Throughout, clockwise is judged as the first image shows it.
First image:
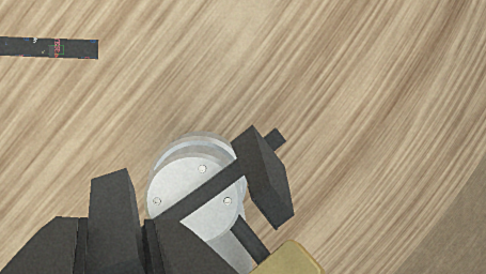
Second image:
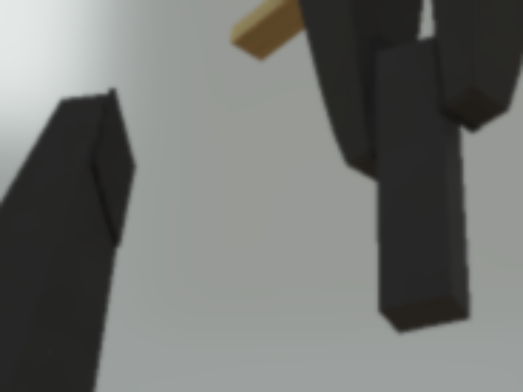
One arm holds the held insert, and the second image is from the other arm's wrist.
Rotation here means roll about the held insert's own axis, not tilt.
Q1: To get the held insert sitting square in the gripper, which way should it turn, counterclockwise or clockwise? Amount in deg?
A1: Clockwise, 22°
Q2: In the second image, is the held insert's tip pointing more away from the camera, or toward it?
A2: Toward
